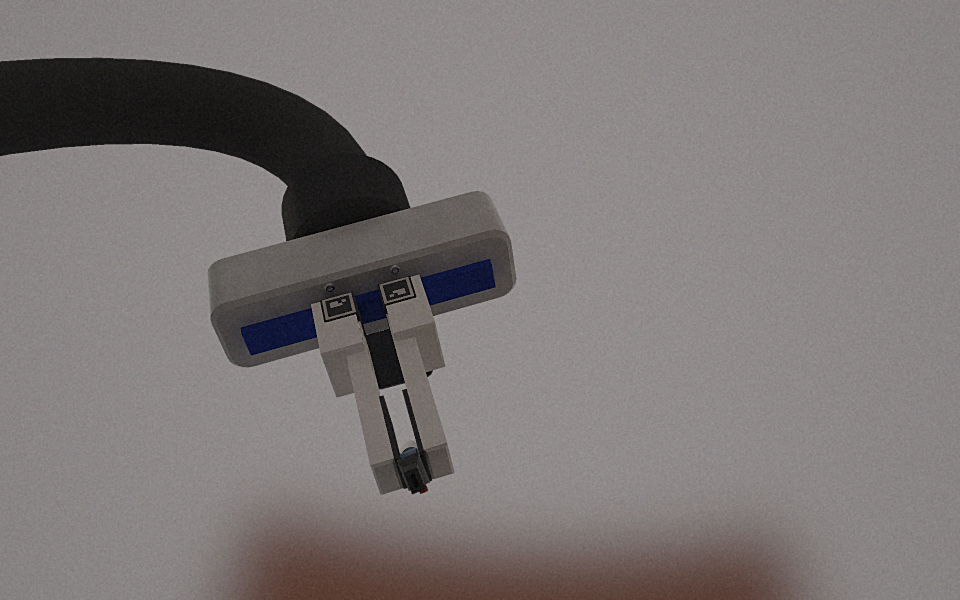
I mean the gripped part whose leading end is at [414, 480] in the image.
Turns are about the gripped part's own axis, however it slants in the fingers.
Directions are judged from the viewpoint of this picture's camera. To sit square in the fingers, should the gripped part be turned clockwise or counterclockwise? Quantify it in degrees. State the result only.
6° clockwise

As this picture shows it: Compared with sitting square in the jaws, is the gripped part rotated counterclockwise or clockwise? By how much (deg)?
6° counterclockwise

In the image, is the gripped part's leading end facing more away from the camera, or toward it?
Toward

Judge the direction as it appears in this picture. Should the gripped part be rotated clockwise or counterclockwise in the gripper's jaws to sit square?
Clockwise
